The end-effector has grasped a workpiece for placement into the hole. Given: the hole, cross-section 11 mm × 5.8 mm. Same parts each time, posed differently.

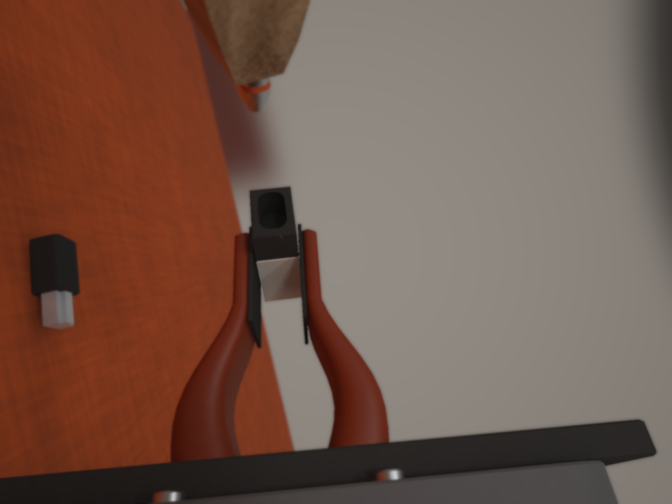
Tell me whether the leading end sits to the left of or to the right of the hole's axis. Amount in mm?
Left, 0.6 mm
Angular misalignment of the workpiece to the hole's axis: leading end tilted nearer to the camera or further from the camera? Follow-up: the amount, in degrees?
0.0°
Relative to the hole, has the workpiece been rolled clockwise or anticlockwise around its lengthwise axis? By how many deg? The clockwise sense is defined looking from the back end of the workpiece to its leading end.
Anticlockwise, 19.8°
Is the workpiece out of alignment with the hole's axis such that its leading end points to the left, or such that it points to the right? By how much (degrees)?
0.0°
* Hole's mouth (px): x=271, y=209
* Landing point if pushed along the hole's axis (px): x=269, y=209
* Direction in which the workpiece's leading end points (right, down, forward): [-0.01, 0.64, 0.77]

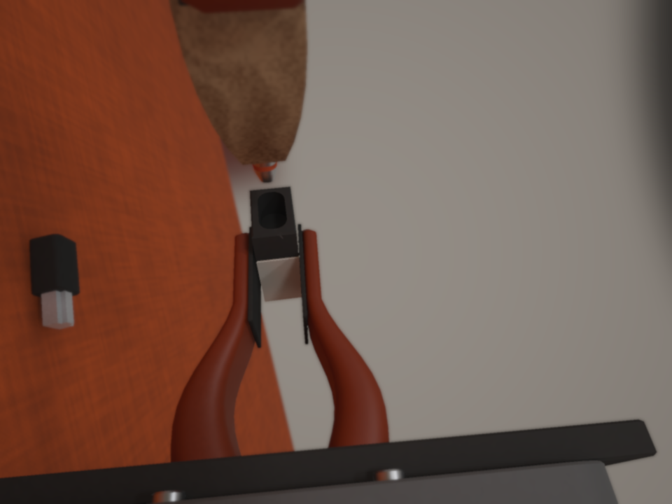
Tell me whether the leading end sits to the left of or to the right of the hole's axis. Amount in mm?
0.0 mm
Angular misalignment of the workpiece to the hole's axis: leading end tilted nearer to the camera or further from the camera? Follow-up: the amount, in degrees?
0.0°
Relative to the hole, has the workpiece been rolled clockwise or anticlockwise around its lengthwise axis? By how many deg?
0.0°
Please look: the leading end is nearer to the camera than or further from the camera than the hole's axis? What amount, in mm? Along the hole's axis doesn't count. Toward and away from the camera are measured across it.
0.0 mm
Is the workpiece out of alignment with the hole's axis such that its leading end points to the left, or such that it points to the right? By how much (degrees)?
0.0°
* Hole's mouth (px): x=271, y=209
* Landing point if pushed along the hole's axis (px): x=271, y=209
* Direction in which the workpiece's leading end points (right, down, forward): [-0.01, 0.64, 0.77]

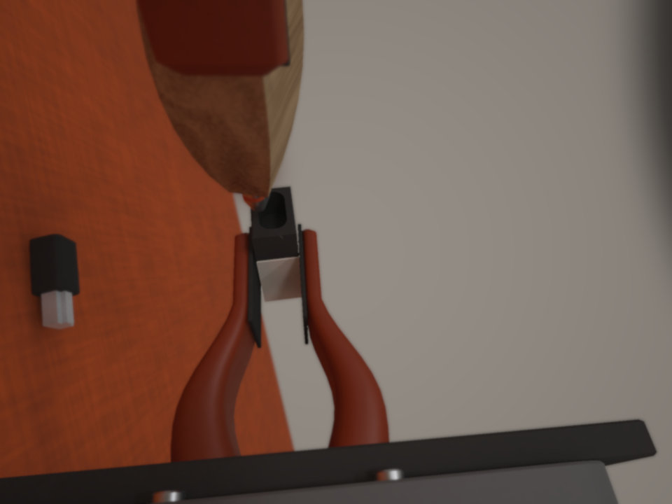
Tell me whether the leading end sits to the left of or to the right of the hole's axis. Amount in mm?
Left, 2.0 mm
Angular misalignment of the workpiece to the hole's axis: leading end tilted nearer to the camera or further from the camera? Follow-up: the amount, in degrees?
0.0°
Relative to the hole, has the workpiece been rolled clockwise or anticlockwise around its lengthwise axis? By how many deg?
Clockwise, 19.2°
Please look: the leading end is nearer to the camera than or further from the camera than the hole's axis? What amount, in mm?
0.0 mm
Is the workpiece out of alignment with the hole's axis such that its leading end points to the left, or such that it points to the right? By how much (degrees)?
0.0°
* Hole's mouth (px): x=271, y=209
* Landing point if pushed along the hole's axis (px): x=262, y=211
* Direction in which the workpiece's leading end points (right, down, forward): [-0.01, 0.64, 0.77]
